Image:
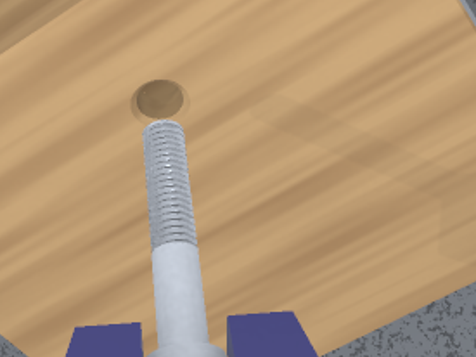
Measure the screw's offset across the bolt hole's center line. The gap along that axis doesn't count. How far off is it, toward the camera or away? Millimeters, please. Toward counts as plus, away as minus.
+5 mm
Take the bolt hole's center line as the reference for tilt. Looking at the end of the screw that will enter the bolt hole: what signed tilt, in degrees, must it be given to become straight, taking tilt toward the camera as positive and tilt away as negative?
-14.8°
